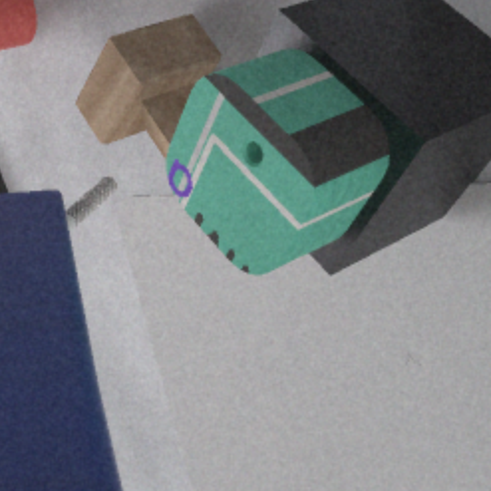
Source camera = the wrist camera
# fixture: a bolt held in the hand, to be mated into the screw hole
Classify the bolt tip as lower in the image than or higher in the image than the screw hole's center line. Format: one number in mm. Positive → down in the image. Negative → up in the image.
-3.7
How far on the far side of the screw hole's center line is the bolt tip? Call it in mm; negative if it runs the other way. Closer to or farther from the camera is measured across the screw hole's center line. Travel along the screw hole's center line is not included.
10.7
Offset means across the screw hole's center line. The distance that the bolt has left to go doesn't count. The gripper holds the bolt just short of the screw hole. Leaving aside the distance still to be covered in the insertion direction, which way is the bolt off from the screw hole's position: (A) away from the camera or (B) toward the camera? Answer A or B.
A
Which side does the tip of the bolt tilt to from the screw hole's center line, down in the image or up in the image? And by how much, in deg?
up, 13 deg
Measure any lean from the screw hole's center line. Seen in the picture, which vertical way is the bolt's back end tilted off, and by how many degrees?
Down, 13°
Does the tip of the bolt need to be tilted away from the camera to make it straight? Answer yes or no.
no
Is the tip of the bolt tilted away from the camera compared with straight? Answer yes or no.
yes
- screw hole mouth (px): (252, 153)
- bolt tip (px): (109, 184)
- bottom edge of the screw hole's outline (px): (256, 164)
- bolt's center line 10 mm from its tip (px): (79, 211)
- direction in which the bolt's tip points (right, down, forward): [0.52, -0.47, 0.72]
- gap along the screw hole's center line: 20.4 mm
